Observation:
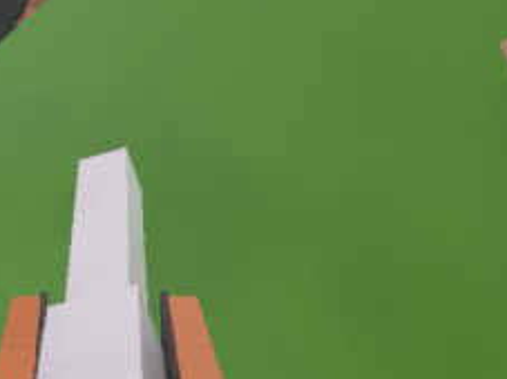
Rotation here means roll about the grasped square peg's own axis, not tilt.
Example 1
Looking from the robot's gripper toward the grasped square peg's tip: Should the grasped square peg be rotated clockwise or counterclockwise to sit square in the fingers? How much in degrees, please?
17 deg clockwise
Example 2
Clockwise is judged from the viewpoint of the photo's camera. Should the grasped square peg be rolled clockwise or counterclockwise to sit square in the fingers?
clockwise
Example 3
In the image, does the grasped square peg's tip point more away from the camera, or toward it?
away
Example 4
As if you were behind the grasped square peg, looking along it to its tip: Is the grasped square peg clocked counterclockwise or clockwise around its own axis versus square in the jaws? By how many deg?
17 deg counterclockwise
